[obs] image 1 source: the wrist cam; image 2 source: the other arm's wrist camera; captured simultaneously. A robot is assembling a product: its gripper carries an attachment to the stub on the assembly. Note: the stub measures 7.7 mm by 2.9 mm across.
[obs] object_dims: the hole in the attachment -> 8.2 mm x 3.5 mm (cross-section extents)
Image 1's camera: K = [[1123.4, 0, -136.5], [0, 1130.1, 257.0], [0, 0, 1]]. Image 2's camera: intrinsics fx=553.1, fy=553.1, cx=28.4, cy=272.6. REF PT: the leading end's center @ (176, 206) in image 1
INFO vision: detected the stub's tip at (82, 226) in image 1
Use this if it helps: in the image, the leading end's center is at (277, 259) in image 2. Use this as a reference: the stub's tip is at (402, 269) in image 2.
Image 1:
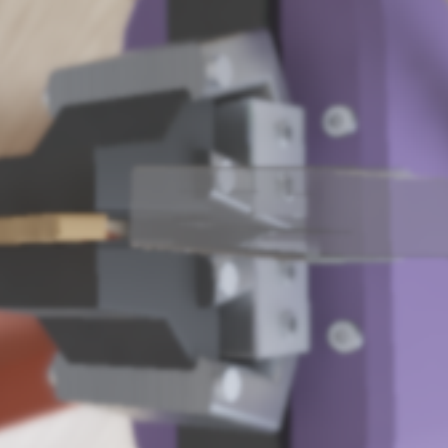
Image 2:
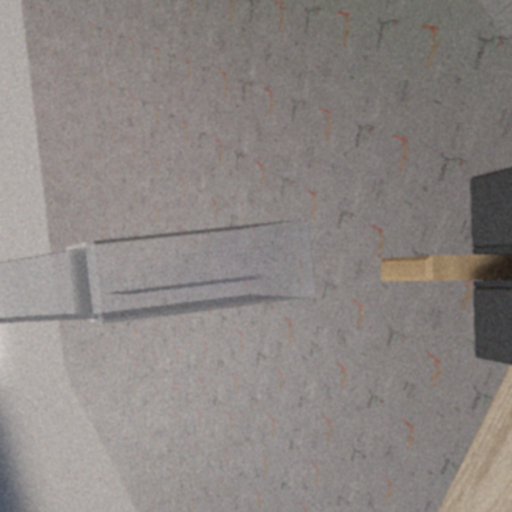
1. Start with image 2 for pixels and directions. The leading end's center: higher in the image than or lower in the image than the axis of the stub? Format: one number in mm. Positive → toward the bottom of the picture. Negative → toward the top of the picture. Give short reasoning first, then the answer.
Leading end at (277, 259), stub at (402, 269)
Gap along the axis ≈ 16.5 mm
Pushed straight on, it lands at (401, 257)
Its miss has a component of 11.5 px toward the top of the picture
Scale that way ≈ 8.14 px/mm
Offset = 11.5 / 8.14 = 1.4 mm
Final answer: -1.4

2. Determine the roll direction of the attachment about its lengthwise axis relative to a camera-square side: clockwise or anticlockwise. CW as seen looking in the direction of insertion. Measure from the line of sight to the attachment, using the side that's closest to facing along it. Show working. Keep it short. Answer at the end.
Across its leading end, its midline runs from (273, 224) to (281, 295)
Square to the camera, that would run from (272, 224) to (281, 295)
So it's rolled about 2° clockwise
Final answer: clockwise

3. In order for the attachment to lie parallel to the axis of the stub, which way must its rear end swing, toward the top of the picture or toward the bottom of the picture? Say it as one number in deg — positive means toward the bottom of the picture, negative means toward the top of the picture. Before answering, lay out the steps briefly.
Leading end at (277, 259)
30 mm back along its center line: (28, 288)
If it were straight, that would be at (26, 264)
The difference has a component of 23.9 px toward the bottom of the picture
At about 9.05 px/mm, that's 23.9 / 9.05 = 2.6 mm
Its rear end leans asin(2.6 / 30) = 5° that way, so its leading end points toward the top of the picture
Final answer: -5

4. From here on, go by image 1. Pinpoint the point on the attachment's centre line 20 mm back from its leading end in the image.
(325, 213)

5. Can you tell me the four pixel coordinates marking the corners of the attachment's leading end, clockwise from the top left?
(130, 166), (223, 168), (220, 245), (127, 246)

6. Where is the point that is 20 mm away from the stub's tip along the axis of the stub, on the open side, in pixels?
(200, 218)

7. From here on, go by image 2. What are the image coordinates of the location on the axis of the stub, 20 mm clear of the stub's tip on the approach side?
(250, 272)

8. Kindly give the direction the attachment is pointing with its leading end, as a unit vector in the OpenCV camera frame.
[0.98, -0.11, 0.15]

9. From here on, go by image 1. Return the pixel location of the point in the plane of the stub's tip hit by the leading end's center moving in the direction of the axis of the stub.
(82, 214)

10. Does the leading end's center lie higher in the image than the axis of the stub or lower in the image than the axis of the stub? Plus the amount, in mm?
1.4 mm higher

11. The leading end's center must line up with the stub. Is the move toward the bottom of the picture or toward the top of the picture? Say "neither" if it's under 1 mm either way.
down
